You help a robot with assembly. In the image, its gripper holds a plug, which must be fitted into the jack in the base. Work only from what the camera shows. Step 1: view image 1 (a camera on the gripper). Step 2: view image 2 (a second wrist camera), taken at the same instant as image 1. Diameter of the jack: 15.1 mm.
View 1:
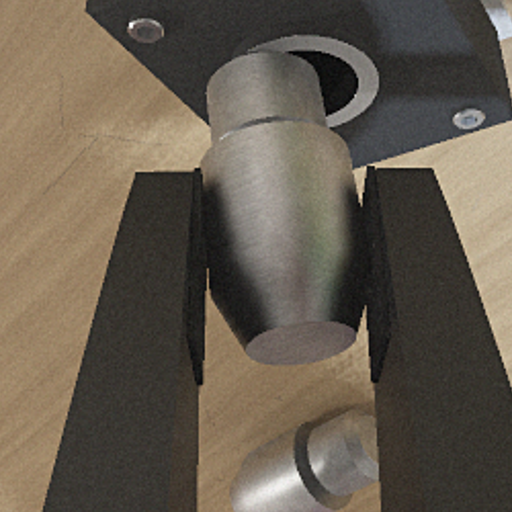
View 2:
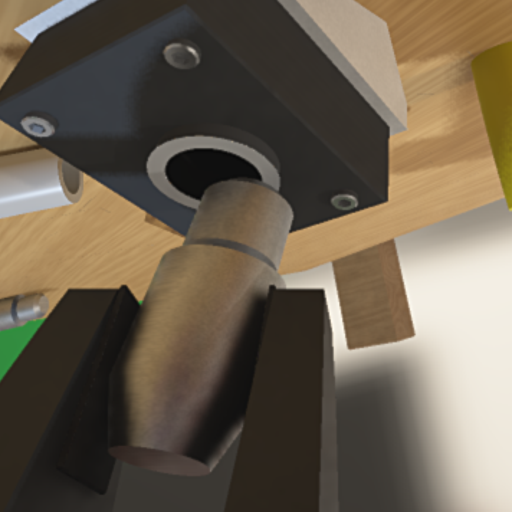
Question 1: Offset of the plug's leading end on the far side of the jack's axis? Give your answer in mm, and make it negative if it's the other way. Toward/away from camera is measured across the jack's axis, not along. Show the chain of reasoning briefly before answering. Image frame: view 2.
View 2: tip at (252, 196), jack at (214, 177)
View 1: tip at (260, 75), jack at (301, 86)
Let g be the gap along the axis, d the offset away from view 2's camera, and s the offset to the right in view 2
s ≈ 6.4 mm
In view 2 it looks 1.7 mm out along the axis: 0.83 g + 0.56 d - 0.02 s = 1.7
In view 1 it looks -1.7 mm out along the axis: 0.78 g - 0.58 d - 0.23 s = -1.7
Solving: g = 1.0 mm, d = 1.8 mm
Answer: +1.8

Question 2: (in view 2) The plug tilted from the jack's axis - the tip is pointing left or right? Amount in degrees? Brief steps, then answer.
Tip at (252, 196)
30 mm back along its center line: (181, 399)
If it were straight, that would be at (208, 401)
The difference has a component of 26.9 px left
At about 8.31 px/mm, that's 26.9 / 8.31 = 3.2 mm
Its tail end leans asin(3.2 / 30) = 6° that way, so its tip points right
Answer: 6° right

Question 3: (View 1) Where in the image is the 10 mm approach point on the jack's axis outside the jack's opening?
(304, 148)

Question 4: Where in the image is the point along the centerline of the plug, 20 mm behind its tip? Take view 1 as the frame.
(280, 208)

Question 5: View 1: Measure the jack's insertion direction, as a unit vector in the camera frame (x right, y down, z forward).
[-0.01, -0.81, 0.59]

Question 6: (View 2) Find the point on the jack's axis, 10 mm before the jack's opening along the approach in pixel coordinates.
(198, 234)

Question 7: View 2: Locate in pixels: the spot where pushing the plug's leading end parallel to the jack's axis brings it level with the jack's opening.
(253, 191)

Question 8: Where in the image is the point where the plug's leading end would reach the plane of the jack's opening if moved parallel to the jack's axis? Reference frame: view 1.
(260, 69)

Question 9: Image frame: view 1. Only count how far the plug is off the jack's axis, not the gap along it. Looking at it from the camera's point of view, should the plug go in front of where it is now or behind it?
behind

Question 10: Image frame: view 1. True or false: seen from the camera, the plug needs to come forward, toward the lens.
False
